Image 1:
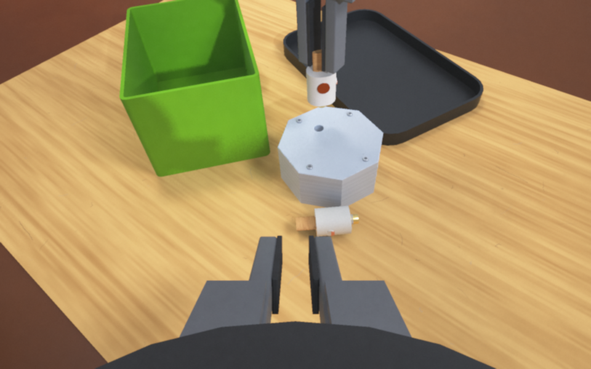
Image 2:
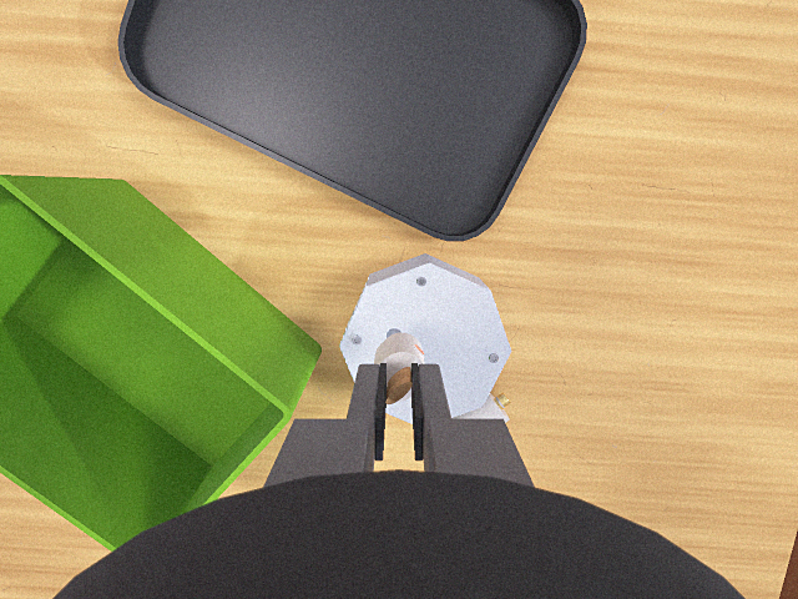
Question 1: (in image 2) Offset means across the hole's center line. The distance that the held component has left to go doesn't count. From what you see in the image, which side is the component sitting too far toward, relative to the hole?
The right

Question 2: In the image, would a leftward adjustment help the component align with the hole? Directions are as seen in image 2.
Yes
